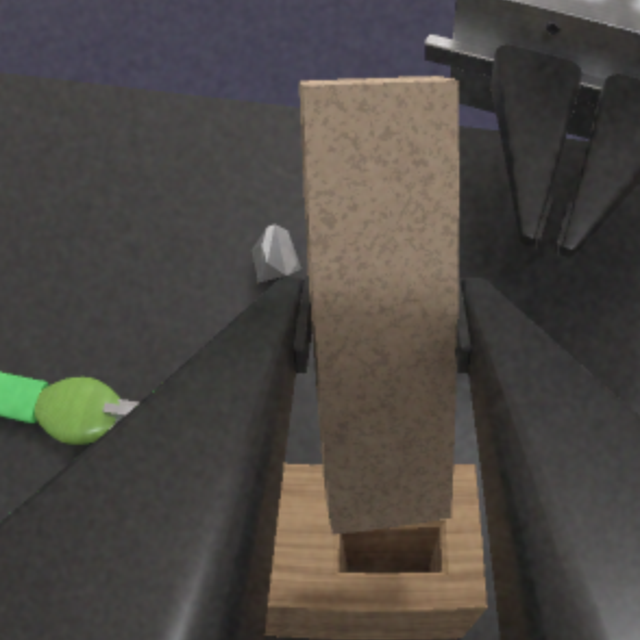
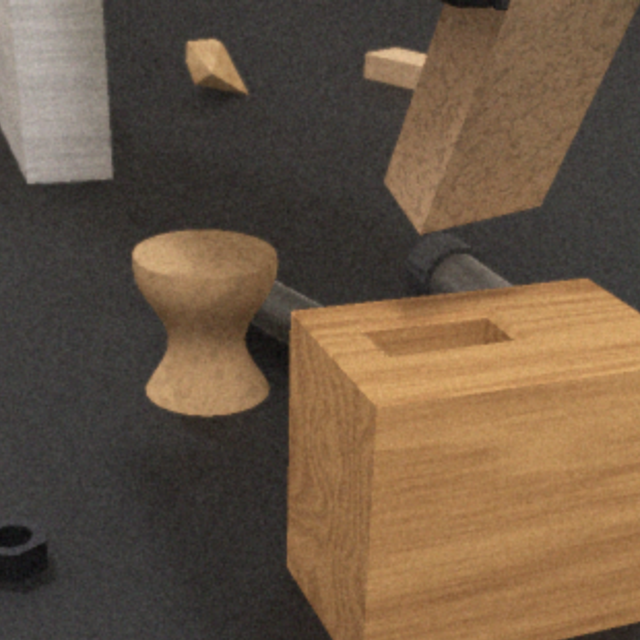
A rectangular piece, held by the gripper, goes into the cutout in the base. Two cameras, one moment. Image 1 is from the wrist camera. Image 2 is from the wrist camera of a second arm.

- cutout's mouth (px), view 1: (390, 549)
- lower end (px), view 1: (387, 508)
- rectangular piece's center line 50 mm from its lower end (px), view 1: (379, 214)
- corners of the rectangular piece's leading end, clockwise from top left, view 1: (325, 497), (436, 483), (451, 518), (332, 534)
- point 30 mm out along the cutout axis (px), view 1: (392, 495)
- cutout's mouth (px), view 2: (441, 331)
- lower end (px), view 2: (463, 194)
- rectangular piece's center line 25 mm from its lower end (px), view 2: (532, 27)
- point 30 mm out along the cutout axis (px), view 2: (459, 103)
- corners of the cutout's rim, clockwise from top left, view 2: (363, 325), (487, 311), (519, 336), (390, 353)
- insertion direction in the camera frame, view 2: [-0.05, 0.86, 0.51]
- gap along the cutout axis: 19 mm
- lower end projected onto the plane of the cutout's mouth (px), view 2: (451, 335)
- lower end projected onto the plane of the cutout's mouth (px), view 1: (386, 541)
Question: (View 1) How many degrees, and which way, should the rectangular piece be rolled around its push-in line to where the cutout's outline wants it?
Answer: 10.6° clockwise.
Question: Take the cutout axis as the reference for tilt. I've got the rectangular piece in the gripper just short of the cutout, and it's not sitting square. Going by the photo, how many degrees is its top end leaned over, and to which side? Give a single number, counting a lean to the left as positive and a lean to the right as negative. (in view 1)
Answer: 2.2°
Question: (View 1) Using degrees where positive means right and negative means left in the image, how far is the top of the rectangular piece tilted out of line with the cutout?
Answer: -2.2°
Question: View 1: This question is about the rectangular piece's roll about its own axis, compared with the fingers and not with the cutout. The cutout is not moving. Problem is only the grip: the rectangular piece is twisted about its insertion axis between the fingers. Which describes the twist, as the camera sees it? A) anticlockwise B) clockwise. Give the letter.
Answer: A
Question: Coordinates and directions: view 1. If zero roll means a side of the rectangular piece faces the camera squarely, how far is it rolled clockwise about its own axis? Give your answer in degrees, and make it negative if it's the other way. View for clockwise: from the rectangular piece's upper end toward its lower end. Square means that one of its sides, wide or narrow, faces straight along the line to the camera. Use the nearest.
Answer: -9.6
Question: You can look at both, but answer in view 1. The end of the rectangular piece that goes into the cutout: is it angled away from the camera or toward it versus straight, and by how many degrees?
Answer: Toward the camera, 27.9°
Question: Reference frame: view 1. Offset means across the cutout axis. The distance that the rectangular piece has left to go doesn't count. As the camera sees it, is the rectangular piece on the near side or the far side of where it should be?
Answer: the far side
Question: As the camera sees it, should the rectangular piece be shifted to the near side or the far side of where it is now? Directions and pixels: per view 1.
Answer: the near side
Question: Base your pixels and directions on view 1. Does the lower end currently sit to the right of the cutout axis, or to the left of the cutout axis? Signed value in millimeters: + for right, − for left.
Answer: -1
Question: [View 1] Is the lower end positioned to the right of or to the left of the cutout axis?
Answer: left
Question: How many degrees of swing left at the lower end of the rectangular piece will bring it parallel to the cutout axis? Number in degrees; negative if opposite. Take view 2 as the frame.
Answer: -13.7
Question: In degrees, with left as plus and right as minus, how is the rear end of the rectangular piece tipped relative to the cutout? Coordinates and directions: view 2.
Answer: -13.7°
